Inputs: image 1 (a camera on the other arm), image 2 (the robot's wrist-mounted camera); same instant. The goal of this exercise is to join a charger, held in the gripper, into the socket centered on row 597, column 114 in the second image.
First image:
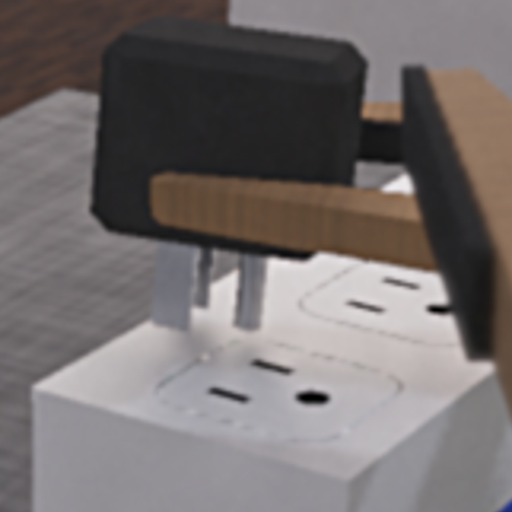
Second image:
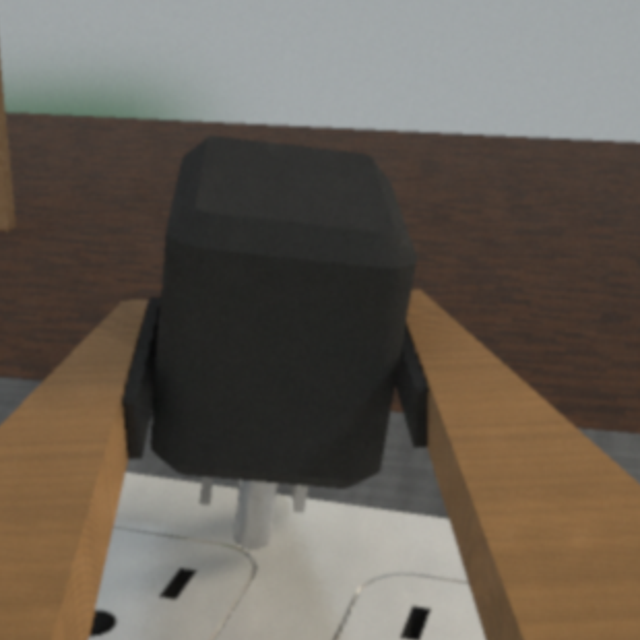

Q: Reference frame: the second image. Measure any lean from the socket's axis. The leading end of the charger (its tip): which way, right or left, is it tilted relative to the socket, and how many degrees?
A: Left, 6.3°

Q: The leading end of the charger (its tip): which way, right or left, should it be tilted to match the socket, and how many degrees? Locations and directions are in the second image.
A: Right, 6.3°

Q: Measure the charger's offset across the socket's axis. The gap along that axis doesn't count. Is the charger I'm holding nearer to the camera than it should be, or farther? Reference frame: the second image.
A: It's farther than it should be.

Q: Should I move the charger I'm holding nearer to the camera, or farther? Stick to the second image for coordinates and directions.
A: I should move it nearer.

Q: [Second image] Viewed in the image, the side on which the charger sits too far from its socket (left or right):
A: Right

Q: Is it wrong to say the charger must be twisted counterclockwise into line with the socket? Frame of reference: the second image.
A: Yes

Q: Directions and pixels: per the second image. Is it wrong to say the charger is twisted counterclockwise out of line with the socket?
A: No

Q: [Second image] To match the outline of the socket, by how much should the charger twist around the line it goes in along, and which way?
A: Clockwise, 18.7°.

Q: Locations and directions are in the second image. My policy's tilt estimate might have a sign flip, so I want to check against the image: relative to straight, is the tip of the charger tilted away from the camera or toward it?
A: The tip is tilted away from the camera.

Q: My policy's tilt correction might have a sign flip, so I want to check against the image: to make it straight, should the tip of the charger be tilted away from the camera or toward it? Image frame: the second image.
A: The tip should be tilted toward the camera.
